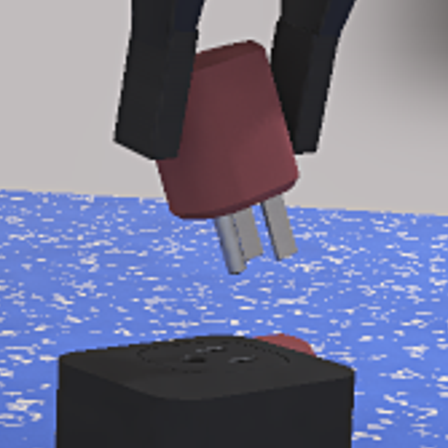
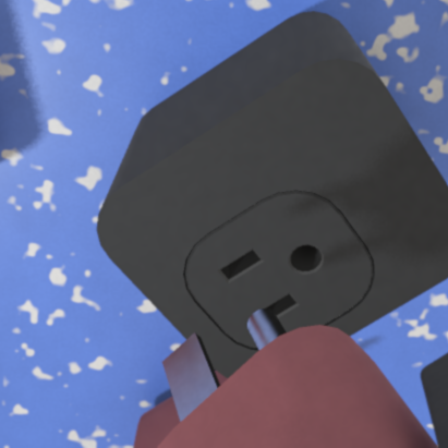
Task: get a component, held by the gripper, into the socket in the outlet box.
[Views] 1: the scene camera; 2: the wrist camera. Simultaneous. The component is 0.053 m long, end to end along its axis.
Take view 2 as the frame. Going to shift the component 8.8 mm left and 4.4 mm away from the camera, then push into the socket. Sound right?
No. That move goes the wrong way. Swing the component's rear end 18° left, pivoting on its tip. Turn it 2° clockwise, as seen from its rear end. Move the component 8.8 mm right and 4.4 mm away from the camera. Then push it straight in.
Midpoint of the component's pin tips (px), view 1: [255, 264]
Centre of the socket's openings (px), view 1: [213, 356]
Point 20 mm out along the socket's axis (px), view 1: [216, 277]
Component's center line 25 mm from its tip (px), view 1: [228, 167]
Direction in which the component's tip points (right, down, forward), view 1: [0.27, 0.95, 0.15]
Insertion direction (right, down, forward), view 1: [-0.04, 0.99, 0.12]
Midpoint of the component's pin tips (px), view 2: [232, 345]
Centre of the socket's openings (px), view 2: [281, 274]
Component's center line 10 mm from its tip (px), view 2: [252, 389]
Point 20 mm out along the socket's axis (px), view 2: [287, 344]
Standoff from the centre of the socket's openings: 24.4 mm
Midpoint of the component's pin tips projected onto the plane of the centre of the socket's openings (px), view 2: [234, 258]
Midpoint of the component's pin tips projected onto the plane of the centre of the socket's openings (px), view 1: [250, 361]

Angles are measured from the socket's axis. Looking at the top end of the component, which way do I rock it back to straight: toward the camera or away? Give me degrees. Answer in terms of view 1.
Away from the camera, 2°
